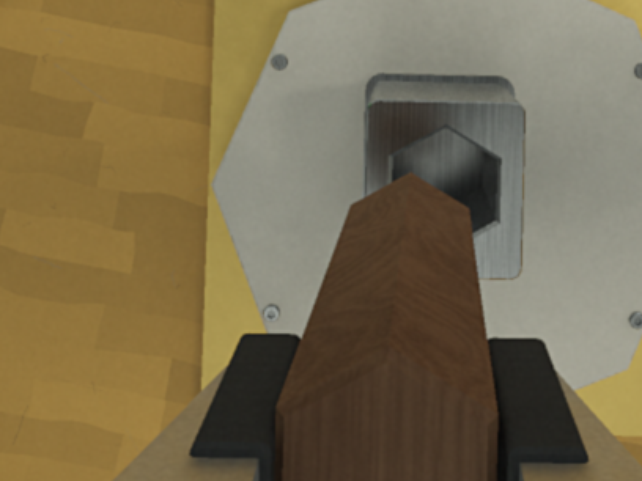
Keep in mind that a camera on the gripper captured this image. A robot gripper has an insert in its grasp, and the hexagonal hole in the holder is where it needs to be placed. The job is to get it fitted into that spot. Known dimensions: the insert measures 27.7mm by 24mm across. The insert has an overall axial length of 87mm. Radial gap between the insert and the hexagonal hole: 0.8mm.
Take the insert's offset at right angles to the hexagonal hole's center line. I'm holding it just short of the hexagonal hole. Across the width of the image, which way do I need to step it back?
To the right.
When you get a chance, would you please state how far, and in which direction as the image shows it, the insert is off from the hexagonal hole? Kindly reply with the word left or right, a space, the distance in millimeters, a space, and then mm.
left 8.8 mm
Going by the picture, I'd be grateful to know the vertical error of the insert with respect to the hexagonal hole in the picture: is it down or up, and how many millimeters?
Down, 2.0 mm
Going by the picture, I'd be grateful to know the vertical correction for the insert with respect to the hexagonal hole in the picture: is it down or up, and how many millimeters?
Up, 2.0 mm
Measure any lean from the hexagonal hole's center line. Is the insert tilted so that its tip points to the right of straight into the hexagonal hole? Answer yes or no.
yes
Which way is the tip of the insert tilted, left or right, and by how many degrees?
Right, 2 degrees
